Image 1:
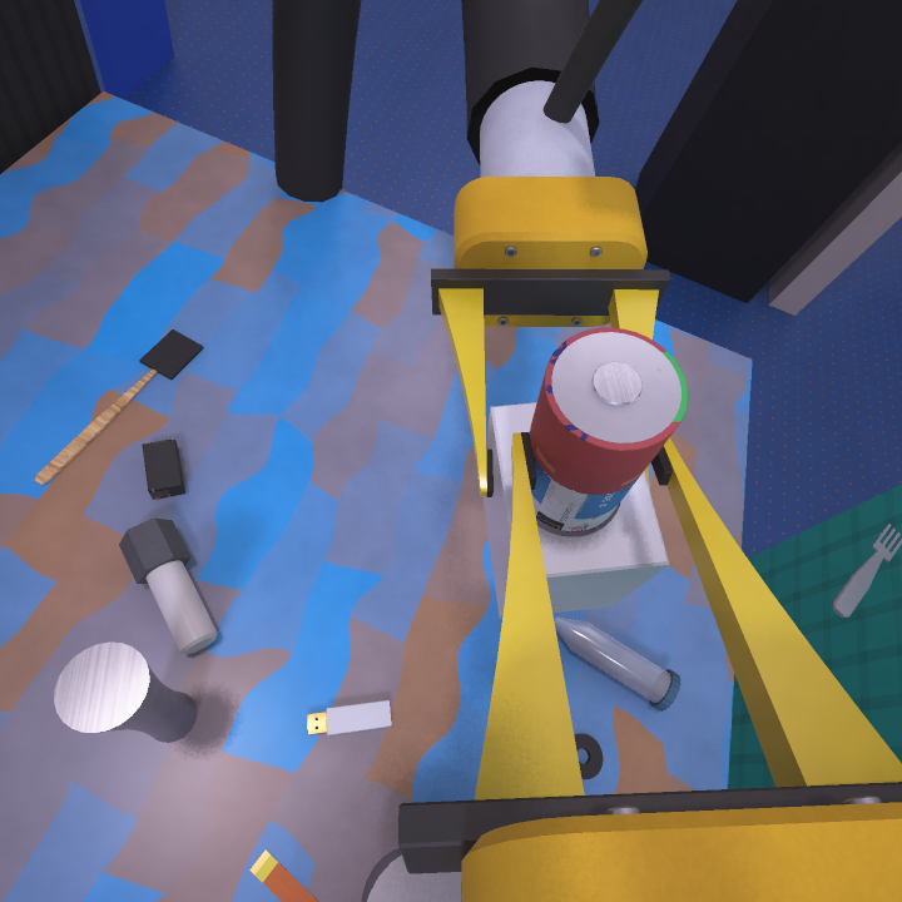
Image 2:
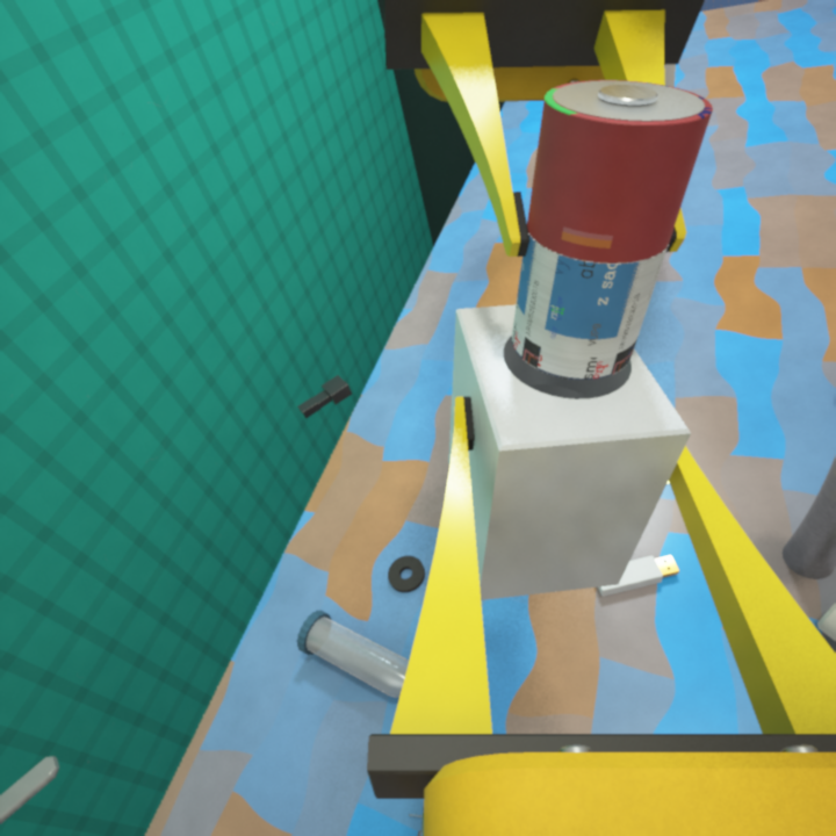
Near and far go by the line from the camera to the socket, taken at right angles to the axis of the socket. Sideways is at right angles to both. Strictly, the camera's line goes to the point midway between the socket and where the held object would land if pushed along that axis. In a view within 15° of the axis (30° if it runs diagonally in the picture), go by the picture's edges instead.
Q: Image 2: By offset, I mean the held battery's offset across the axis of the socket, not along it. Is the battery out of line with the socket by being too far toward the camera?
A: No
